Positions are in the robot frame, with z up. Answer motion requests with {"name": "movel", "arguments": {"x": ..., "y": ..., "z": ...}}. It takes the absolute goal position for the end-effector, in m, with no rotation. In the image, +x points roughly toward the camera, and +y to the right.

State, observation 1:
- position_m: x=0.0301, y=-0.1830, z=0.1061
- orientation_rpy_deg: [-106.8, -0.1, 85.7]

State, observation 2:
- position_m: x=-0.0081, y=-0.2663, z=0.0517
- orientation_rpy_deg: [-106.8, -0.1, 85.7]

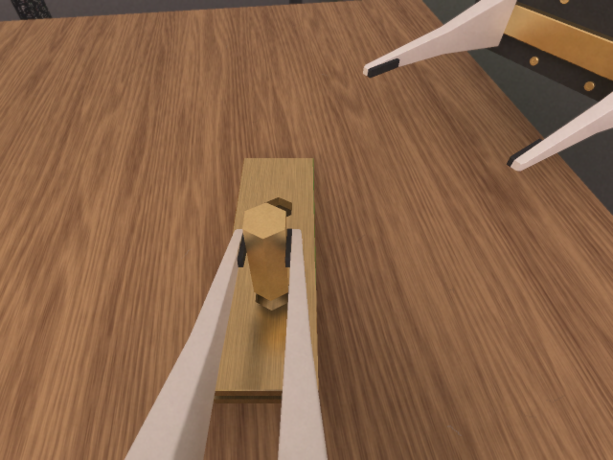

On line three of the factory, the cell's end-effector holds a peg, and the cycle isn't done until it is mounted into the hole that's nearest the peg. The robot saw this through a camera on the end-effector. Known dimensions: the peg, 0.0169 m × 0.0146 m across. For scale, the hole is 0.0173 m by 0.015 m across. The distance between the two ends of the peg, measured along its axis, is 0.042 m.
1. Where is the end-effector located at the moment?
x=-0.0081, y=-0.2663, z=0.0517

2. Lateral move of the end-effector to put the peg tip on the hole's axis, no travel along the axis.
{"name": "movel", "arguments": {"x": -0.0080, "y": -0.2663, "z": 0.0517}}

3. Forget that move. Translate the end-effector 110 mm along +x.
{"name": "movel", "arguments": {"x": 0.1019, "y": -0.2663, "z": 0.0517}}
